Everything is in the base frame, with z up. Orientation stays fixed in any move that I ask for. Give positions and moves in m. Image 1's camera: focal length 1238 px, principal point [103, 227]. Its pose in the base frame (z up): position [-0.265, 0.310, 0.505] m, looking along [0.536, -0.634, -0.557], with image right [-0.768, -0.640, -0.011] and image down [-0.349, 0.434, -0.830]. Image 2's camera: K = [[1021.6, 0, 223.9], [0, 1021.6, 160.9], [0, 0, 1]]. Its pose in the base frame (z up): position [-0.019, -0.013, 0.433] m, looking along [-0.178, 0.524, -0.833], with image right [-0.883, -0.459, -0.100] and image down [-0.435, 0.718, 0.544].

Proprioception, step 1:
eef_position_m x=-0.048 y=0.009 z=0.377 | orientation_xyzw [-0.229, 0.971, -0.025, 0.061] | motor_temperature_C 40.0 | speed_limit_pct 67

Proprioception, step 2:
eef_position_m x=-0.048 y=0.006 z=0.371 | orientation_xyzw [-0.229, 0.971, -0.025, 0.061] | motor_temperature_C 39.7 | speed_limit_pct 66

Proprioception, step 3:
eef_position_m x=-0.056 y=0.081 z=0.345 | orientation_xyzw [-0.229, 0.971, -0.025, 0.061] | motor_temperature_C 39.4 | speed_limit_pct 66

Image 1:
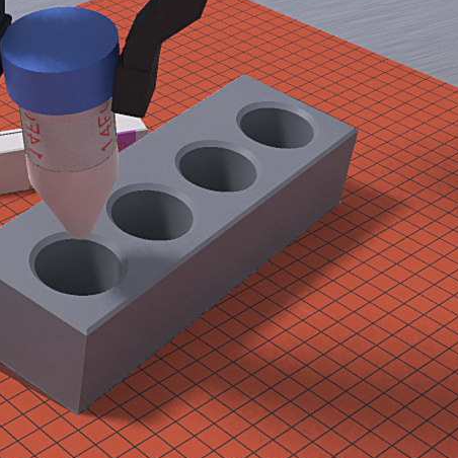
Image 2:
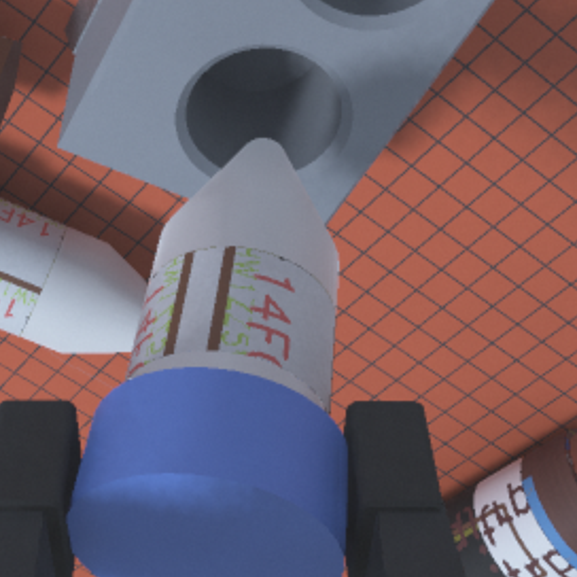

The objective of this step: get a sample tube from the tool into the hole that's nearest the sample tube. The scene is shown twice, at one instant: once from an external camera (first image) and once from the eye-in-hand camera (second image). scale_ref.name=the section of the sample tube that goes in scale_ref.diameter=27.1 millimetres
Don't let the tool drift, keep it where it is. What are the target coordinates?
x=-0.056 y=0.081 z=0.345
